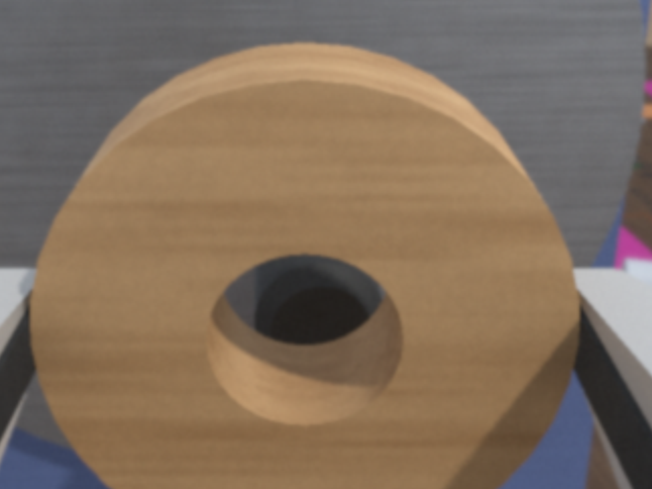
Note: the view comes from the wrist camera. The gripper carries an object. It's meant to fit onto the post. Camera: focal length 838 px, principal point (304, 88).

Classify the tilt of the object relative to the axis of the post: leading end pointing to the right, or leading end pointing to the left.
Right
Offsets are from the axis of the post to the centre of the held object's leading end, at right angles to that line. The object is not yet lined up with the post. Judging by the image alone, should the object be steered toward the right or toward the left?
Toward the right
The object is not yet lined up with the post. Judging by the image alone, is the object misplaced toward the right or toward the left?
Toward the left
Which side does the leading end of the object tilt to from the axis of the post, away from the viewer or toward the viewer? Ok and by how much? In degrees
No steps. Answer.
Away, 2°
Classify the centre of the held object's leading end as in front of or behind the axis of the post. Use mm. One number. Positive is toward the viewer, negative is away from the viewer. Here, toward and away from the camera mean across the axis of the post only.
15.4
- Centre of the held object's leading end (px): (304, 272)
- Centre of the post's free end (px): (321, 330)
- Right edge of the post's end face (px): (371, 325)
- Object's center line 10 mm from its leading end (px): (304, 328)
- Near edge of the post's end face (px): (316, 287)
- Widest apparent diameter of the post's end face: 101 px
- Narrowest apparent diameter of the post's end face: 85 px
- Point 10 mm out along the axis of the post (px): (327, 385)
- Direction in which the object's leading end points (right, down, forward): [0.00, -0.30, 0.95]
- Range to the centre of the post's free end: 10.5 cm
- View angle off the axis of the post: 35°
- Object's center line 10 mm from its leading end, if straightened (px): (310, 330)
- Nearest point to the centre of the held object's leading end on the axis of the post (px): (328, 396)
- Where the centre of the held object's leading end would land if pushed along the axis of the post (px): (299, 217)
